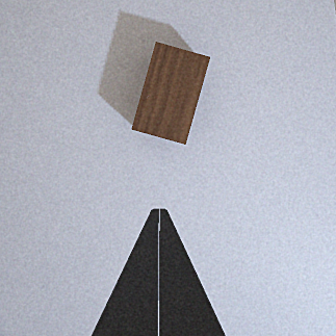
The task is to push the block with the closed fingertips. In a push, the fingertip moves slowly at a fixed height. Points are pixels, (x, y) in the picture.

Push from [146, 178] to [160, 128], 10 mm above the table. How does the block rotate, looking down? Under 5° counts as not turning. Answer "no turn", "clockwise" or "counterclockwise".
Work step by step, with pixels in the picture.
In the picture, it goes mostly up.
The center of mass is at [170, 94].
The push's line passes through the center of mass.
Pushing up, through the center of mass, slides it with almost no turn.
Answer: no turn
